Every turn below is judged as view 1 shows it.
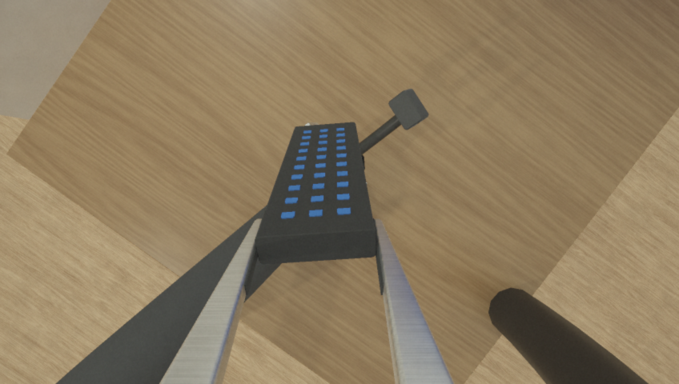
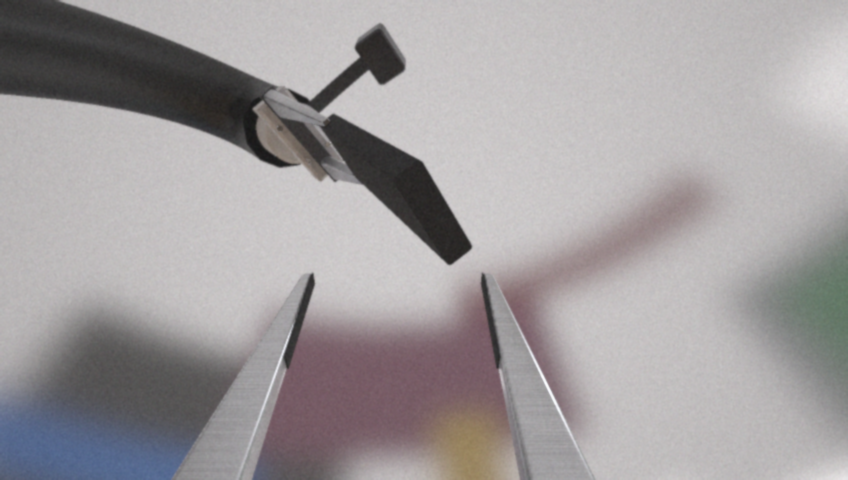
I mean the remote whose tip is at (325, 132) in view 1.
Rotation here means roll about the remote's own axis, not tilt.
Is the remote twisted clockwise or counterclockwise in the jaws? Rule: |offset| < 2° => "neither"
Counterclockwise
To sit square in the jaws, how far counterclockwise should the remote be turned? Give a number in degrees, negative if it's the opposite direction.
-5
